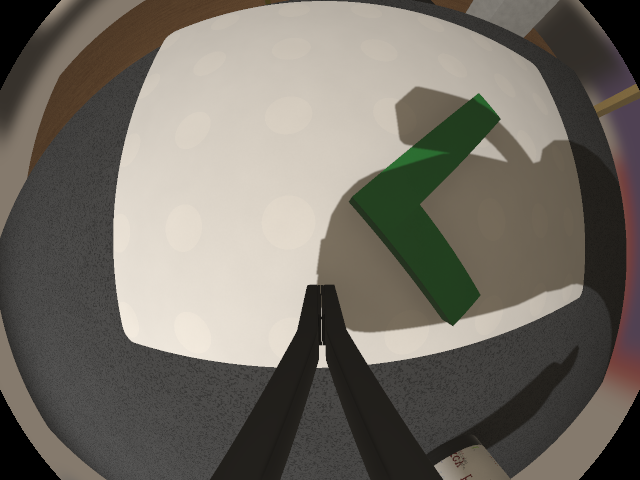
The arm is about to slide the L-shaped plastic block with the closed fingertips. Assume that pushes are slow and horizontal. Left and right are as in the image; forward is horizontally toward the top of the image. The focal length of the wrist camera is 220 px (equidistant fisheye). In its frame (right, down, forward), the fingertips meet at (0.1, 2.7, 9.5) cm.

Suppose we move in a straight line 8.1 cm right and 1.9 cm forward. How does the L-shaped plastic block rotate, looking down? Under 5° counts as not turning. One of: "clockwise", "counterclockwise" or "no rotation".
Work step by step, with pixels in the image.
The push goes from (321, 300) to (474, 255).
In the image, it goes mostly right.
The center of mass is at (442, 185).
The push's line passes below the center of mass.
Pushing right, below the center of mass, turns it counterclockwise.
Answer: counterclockwise

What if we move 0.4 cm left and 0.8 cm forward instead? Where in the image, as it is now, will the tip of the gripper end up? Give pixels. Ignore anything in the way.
(312, 283)

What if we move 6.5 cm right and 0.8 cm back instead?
(448, 308)
